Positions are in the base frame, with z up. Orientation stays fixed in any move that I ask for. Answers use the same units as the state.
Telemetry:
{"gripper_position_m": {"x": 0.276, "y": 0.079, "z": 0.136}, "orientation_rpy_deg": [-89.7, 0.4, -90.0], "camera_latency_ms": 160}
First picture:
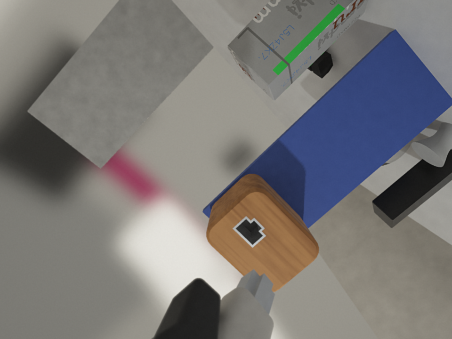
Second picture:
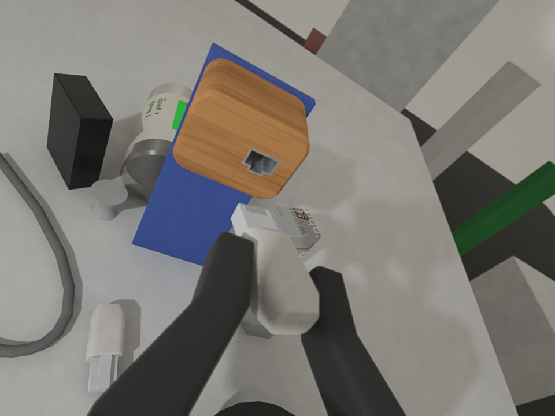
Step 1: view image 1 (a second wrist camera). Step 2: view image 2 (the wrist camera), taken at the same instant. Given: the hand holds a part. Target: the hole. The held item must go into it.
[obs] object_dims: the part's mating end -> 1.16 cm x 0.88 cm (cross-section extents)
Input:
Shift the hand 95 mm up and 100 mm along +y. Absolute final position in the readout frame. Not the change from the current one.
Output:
{"x": 0.276, "y": 0.179, "z": 0.231}
